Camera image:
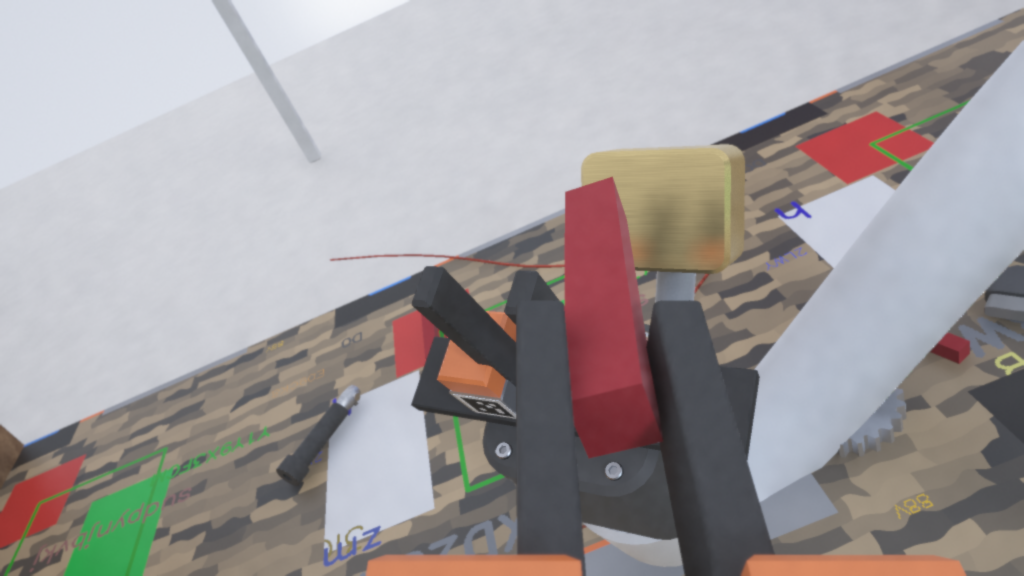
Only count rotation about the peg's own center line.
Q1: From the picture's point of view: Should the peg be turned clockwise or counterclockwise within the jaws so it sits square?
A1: Clockwise
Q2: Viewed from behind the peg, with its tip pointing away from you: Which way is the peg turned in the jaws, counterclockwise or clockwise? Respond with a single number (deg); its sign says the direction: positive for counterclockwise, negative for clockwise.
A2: 21
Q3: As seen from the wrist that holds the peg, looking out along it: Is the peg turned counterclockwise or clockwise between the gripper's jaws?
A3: Counterclockwise
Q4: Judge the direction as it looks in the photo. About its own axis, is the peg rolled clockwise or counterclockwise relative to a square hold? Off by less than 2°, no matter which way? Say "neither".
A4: Counterclockwise
